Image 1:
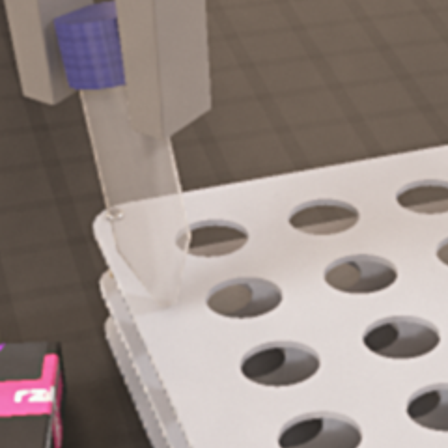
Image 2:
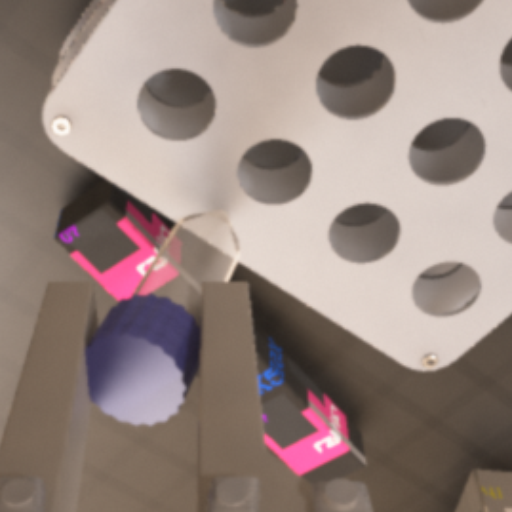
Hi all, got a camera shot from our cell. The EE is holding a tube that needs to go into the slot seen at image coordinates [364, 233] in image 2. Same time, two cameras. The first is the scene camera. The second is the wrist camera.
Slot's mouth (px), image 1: [280, 363]
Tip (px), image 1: [167, 303]
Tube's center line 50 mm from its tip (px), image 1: [115, 69]
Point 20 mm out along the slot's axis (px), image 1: [275, 278]
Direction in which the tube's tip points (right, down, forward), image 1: [0.13, 0.92, 0.36]
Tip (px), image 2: [220, 217]
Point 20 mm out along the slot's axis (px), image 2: [374, 287]
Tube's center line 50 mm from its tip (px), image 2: [152, 342]
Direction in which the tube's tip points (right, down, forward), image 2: [0.24, -0.53, 0.81]
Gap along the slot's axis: 0.6 mm
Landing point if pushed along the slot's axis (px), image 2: [220, 215]
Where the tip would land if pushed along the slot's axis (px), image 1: [167, 305]
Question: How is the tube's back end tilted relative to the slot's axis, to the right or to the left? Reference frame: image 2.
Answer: Left
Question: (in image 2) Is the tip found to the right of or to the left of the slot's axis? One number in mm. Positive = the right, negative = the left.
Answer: -31.1
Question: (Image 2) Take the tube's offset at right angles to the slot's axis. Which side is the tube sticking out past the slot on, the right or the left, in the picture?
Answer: left
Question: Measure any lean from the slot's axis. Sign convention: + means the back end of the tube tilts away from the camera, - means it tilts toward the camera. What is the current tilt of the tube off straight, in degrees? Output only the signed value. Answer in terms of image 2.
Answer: -7
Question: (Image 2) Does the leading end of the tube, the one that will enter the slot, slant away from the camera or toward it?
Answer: away
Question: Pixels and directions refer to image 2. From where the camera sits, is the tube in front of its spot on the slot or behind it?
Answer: in front
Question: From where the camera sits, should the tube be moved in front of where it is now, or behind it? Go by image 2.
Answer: behind
